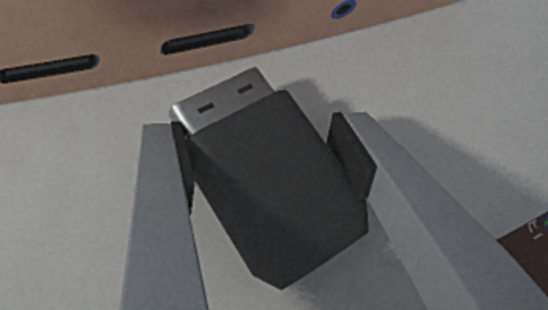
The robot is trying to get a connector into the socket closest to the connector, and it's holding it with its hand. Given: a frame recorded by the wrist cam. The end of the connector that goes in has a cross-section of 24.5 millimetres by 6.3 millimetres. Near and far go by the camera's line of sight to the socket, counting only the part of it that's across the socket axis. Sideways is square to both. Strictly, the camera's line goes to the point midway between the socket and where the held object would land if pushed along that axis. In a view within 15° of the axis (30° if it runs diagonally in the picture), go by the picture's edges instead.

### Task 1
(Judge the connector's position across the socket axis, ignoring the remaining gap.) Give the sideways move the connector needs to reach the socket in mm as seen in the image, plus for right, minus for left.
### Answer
+3 mm

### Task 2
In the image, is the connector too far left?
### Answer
Yes

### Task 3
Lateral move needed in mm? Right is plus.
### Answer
3 mm

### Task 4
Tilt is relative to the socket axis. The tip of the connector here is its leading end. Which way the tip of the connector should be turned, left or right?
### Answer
It should be turned to the right.

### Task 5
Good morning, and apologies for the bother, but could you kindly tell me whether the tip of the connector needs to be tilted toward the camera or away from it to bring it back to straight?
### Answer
Away

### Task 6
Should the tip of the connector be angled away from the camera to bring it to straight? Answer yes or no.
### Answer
yes

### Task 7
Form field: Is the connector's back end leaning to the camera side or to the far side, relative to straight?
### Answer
The back end leans 6° to the far side.
